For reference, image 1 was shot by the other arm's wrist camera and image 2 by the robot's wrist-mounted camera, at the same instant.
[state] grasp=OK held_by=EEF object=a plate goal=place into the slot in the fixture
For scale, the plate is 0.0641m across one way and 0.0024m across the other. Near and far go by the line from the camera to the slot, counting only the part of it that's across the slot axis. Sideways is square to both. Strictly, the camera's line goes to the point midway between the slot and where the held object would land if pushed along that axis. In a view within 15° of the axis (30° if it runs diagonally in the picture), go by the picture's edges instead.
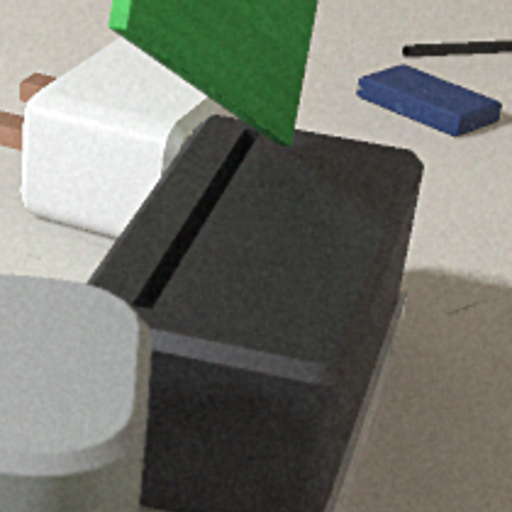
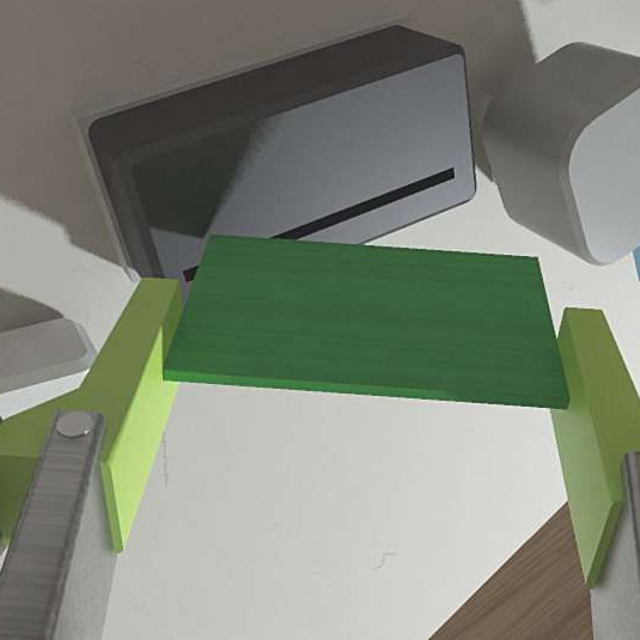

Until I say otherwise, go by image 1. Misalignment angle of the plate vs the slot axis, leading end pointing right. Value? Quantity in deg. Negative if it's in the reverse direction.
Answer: -4

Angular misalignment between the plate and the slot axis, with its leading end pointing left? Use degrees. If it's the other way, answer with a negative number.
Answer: 4

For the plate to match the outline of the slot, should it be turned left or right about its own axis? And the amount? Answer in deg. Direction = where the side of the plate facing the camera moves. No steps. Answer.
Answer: 11° right

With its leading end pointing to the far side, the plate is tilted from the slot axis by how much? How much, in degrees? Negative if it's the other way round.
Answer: -31

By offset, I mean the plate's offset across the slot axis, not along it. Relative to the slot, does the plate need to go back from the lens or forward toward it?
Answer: Back from the lens, 1.5 mm.

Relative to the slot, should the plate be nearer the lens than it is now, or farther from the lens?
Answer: Farther
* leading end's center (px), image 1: [211, 95]
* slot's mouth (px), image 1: [203, 209]
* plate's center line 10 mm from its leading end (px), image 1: [224, 20]
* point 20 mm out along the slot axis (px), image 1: [218, 72]
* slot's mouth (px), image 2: [326, 221]
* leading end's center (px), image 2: [373, 250]
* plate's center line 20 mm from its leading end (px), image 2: [369, 309]
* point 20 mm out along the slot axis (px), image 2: [372, 256]
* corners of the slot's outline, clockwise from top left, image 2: [183, 270], [453, 167], [454, 178], [186, 282]
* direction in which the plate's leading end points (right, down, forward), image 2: [0.05, -0.59, 0.81]
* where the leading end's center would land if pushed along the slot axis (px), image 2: [333, 220]
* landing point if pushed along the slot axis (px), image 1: [198, 213]
